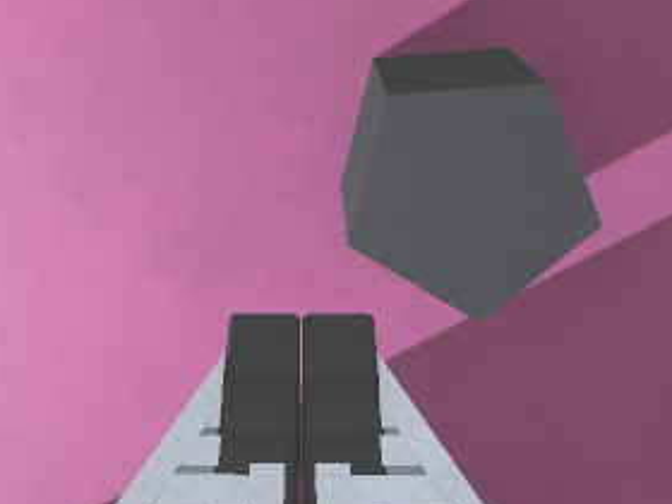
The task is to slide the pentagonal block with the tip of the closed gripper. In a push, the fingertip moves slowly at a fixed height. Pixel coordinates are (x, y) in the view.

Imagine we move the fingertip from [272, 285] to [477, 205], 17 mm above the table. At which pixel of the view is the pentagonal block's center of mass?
[458, 167]

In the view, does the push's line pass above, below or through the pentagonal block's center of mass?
Below it

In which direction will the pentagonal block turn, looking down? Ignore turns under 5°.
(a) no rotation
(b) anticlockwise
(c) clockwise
b
